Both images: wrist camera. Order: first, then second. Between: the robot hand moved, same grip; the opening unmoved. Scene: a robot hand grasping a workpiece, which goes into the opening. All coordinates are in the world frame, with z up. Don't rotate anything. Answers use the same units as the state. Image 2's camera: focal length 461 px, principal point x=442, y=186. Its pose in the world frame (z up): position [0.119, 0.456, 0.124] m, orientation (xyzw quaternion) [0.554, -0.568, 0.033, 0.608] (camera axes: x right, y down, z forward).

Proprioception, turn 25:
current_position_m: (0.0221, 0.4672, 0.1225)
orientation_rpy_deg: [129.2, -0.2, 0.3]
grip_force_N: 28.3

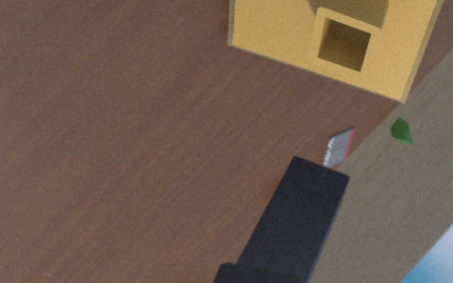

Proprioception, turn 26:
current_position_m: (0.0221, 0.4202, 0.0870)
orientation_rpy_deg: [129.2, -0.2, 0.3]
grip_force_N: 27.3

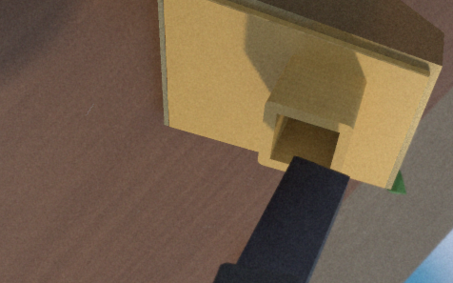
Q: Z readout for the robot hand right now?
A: 0.0870
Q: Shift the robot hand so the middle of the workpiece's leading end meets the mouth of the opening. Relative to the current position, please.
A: (0.0000, -0.0043, -0.0119)
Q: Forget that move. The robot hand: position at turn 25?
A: (0.0221, 0.4672, 0.1225)
